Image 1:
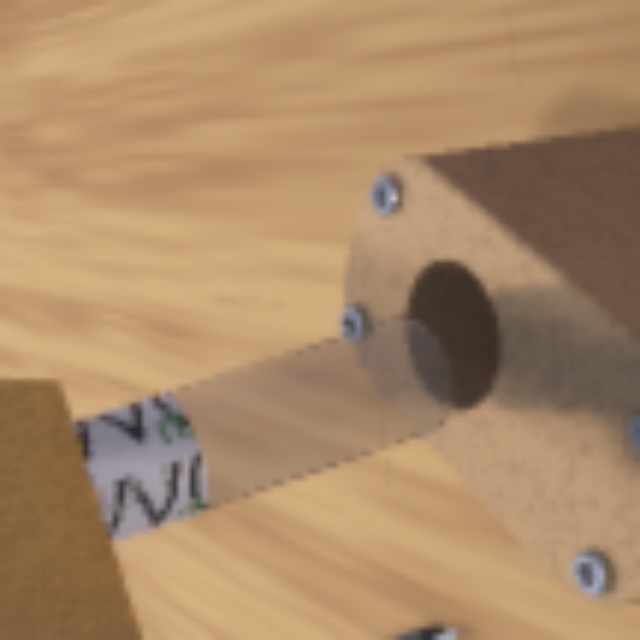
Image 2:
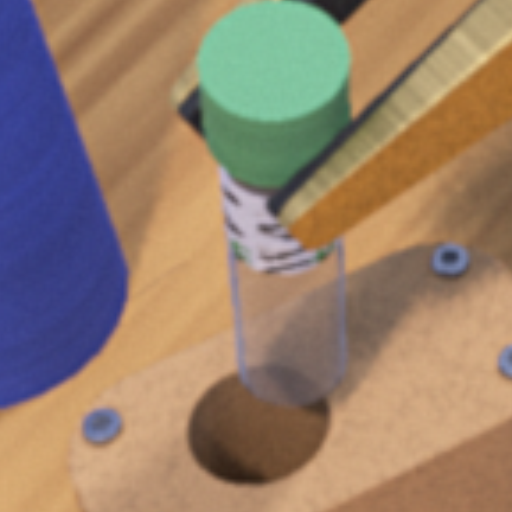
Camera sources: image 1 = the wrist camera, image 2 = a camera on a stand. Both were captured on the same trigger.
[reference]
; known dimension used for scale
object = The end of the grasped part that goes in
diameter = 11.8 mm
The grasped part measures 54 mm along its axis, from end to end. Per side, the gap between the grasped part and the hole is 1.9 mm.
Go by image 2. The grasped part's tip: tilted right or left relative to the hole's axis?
Left
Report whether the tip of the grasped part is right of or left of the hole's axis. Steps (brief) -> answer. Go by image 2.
Tip at (293, 362), hole at (259, 424)
Gap along the axis ≈ 6.9 mm
Pushed straight in, it lands at (301, 401)
Its miss has a component of 46.5 px right
Scale that way ≈ 9.39 px/mm
Offset = 46.5 / 9.39 = 5.0 mm
=> Right
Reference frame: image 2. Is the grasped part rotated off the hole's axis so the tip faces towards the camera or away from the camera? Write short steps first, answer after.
Tip at (293, 362)
50 mm back along its center line: (275, 83)
If it were straight, that would be at (223, 47)
The difference has a component of 44.2 px towards the camera
At about 7.66 px/mm, that's 44.2 / 7.66 = 5.8 mm
Its back end leans asin(5.8 / 50) = 7° that way, so its tip points away from the camera
=> Away
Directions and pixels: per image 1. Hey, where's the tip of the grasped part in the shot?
(420, 372)
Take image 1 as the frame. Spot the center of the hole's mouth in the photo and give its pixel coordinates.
(450, 335)
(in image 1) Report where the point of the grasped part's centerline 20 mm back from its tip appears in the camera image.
(239, 433)
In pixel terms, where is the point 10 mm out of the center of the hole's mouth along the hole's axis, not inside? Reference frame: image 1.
(364, 350)
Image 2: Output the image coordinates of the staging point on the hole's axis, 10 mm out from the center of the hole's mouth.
(245, 368)
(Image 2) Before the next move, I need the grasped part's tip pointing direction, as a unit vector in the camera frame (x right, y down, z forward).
[-0.06, 0.68, 0.73]
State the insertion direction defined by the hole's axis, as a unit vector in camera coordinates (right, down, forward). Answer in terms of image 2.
[0.04, 0.74, 0.67]
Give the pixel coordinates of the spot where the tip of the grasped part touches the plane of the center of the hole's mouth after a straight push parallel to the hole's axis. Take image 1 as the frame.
(481, 361)
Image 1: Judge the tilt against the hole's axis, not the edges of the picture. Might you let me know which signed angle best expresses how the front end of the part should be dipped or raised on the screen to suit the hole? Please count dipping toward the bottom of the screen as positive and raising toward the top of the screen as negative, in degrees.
+8°
